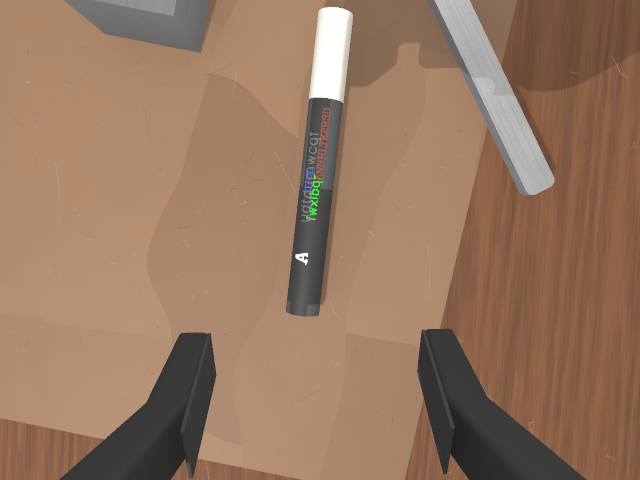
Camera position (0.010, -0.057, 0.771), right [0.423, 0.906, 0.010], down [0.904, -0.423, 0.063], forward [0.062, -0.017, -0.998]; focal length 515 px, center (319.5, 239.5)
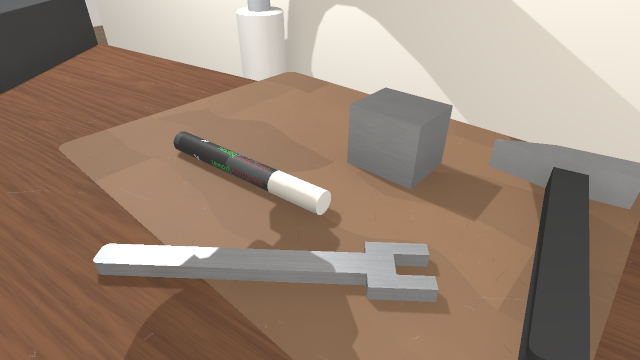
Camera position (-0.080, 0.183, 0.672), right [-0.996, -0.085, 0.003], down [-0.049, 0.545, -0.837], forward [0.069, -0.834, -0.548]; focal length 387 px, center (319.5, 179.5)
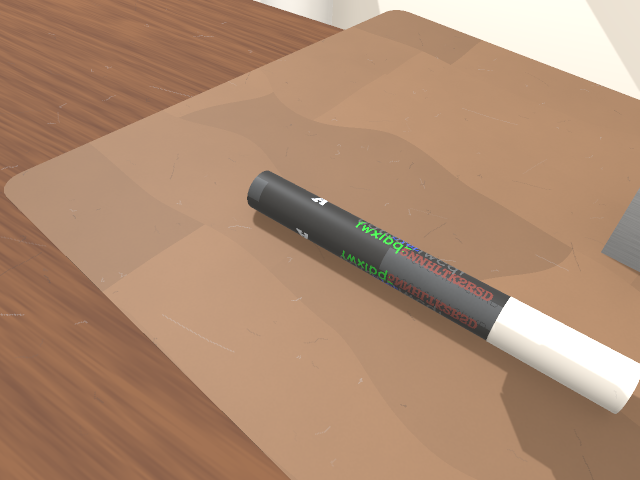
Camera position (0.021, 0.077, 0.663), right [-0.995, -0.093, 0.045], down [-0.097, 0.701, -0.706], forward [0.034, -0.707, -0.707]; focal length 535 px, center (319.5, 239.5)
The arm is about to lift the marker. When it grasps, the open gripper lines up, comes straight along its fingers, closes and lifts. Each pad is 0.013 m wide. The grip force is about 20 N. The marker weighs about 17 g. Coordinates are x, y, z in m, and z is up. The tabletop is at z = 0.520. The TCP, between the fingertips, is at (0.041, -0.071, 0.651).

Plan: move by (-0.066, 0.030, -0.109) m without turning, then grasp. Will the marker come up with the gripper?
No.

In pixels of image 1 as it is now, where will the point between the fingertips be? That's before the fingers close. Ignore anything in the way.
(314, 121)
